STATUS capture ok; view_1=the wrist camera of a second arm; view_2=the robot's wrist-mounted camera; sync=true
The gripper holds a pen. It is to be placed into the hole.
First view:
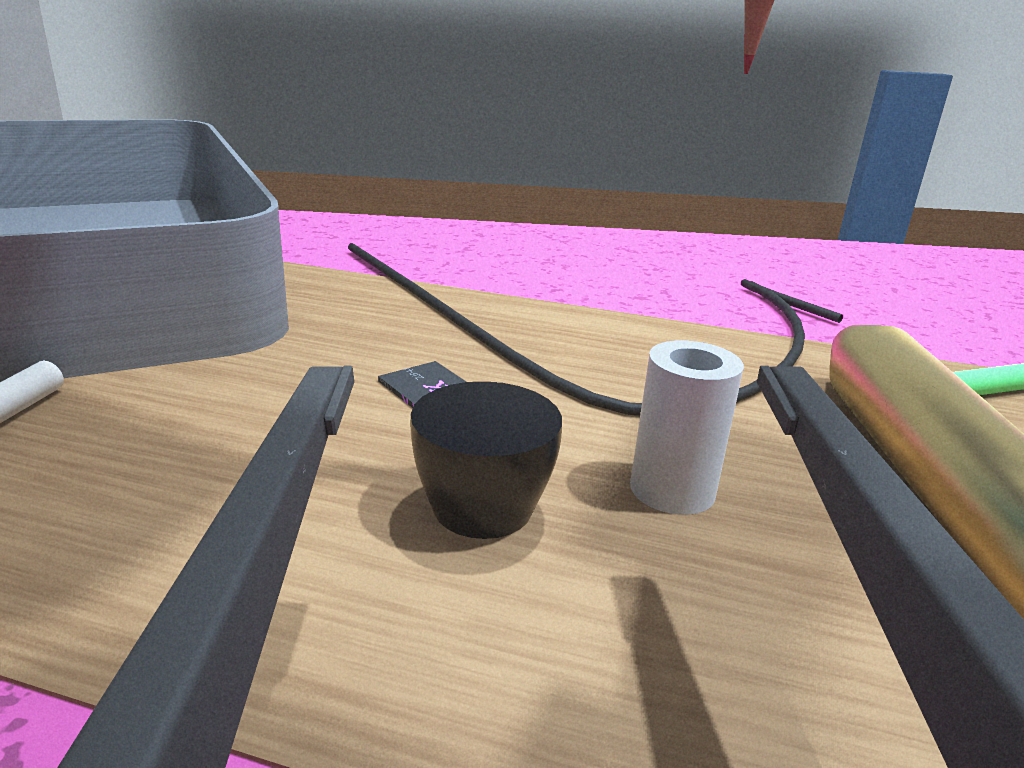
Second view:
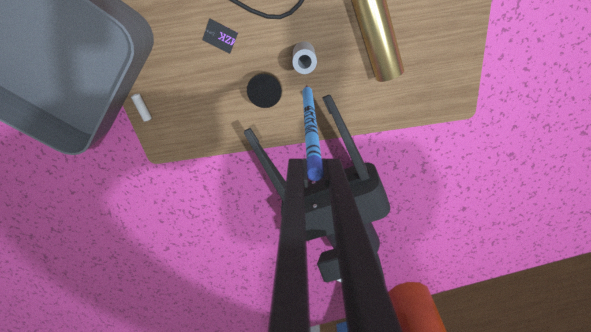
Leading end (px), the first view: (746, 73)
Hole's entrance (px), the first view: (696, 358)
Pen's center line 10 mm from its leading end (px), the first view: (755, 22)
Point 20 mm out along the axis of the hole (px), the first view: (709, 286)
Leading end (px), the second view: (306, 85)
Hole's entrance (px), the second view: (304, 61)
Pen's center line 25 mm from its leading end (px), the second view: (307, 95)
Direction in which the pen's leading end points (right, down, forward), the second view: [0.00, -0.52, 0.85]
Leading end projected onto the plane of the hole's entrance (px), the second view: (304, 64)
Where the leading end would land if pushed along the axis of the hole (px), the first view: (694, 362)
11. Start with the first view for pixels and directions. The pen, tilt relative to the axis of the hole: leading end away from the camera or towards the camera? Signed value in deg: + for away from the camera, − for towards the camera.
0
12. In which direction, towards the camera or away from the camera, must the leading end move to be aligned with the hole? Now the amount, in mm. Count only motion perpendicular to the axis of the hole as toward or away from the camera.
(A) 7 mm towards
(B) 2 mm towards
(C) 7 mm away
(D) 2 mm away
D
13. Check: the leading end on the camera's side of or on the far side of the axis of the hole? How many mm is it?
2 mm to the camera's side
